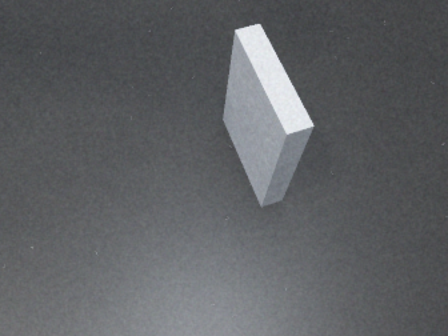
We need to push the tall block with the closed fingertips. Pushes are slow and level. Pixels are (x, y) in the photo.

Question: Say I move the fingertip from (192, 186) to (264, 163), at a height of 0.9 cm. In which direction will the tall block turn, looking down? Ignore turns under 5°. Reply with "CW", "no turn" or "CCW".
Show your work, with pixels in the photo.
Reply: In the photo, it goes mostly right.
The center of mass is at (260, 122). Projected to the push's height, it's at (253, 151).
The push's line passes below the center of mass.
Pushing right, below the center of mass, turns it counterclockwise.
Answer: CCW
